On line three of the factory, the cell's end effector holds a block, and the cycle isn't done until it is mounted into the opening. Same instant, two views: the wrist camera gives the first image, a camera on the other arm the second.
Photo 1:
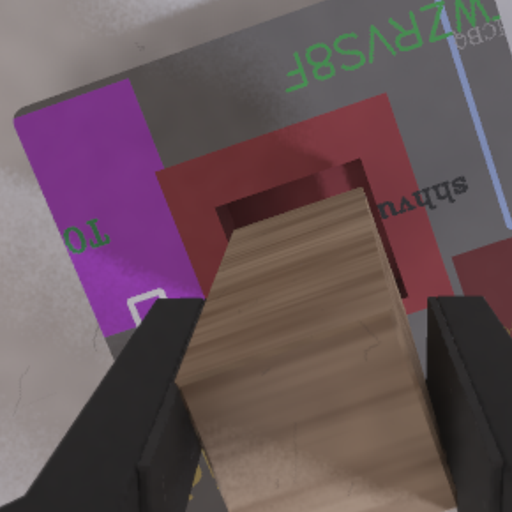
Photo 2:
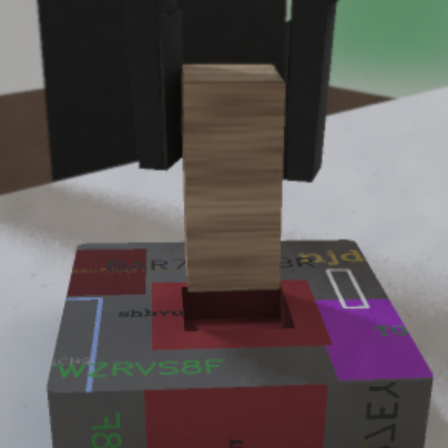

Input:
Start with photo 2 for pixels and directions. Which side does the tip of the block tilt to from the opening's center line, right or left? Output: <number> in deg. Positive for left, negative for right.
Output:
-0.6
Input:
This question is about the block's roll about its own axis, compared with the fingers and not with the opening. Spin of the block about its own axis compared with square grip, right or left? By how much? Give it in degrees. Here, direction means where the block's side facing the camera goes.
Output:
19.0° right
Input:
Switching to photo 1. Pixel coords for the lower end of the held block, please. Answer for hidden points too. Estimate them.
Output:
(320, 268)
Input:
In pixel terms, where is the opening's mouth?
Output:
(312, 252)
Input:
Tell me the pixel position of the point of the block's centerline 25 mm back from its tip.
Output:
(320, 321)
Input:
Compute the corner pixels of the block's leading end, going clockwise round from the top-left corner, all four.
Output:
(237, 231), (360, 189), (400, 305), (281, 345)
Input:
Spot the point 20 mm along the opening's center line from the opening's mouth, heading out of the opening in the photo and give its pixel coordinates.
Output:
(310, 288)
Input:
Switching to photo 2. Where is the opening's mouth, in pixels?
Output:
(235, 306)
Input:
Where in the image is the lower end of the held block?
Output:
(230, 274)
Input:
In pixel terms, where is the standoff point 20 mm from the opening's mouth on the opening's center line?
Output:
(236, 246)
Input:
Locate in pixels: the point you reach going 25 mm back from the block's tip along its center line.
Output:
(230, 195)
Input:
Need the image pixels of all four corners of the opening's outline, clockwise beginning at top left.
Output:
(181, 286), (281, 284), (295, 328), (184, 331)
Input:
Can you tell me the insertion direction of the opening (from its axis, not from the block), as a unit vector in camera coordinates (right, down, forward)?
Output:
[-0.03, 0.89, 0.45]
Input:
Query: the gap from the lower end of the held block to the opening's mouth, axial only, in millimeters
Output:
11
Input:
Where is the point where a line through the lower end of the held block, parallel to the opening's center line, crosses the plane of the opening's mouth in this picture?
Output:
(230, 306)
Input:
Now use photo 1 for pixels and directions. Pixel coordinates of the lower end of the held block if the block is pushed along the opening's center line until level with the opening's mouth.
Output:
(320, 250)
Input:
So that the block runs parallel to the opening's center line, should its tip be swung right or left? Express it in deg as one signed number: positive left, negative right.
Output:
-0.5
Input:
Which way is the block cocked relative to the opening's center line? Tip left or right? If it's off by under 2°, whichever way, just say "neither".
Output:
neither
